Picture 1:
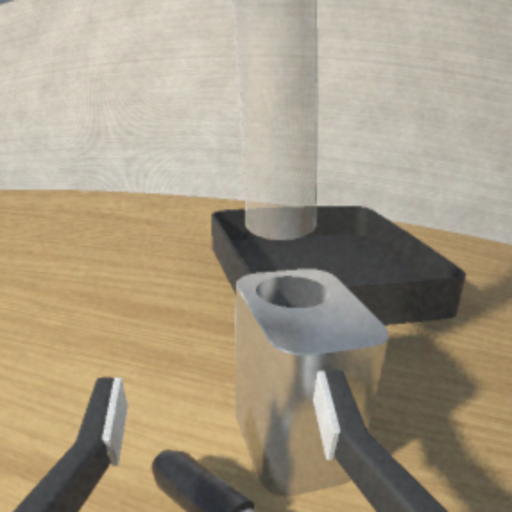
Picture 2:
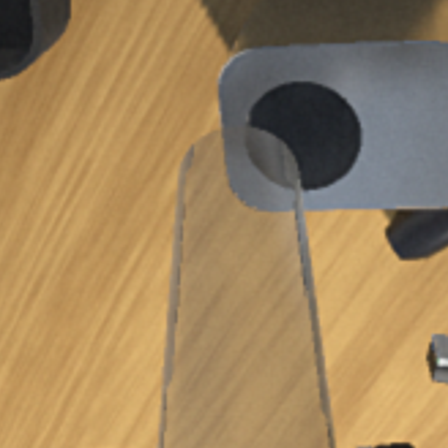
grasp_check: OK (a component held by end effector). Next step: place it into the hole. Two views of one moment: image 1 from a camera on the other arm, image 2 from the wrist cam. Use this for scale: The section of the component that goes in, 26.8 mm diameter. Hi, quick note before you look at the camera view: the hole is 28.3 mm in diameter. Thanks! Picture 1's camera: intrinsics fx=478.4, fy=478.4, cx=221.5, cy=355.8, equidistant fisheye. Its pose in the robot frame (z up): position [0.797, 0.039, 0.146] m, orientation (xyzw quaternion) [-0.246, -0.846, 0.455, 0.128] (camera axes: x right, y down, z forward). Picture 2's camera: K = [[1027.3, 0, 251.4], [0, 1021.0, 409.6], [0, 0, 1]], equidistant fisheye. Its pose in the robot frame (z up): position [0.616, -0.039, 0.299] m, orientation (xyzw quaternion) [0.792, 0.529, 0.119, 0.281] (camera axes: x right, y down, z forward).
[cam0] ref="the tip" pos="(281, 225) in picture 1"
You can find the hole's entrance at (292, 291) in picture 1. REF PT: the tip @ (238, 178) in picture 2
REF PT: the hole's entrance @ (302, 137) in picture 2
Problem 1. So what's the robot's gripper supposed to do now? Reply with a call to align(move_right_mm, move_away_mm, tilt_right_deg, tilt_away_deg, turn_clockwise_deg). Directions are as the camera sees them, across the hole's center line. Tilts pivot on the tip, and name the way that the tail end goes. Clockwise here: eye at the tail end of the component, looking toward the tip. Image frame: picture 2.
align(11.8, -5.3, -9, -3, 0)
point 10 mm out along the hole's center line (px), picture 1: (294, 267)
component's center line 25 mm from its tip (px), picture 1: (280, 164)
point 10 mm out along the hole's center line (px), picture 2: (299, 151)
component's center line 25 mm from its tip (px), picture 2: (240, 234)
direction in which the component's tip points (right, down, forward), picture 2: [-0.02, -0.64, 0.77]
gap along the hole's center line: 22.2 mm
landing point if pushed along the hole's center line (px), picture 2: (249, 144)
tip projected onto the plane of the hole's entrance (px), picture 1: (278, 277)

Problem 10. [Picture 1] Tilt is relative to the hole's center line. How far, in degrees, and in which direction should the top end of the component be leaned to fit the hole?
2.4° to the right

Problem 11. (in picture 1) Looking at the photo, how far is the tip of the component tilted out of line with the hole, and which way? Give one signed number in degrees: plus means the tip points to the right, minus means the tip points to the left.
2.4°

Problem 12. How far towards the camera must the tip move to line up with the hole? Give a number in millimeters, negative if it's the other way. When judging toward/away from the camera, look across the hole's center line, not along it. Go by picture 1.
11.5

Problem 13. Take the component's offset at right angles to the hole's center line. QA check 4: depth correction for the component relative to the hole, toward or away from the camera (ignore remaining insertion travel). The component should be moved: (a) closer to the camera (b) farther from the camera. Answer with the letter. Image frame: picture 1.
a
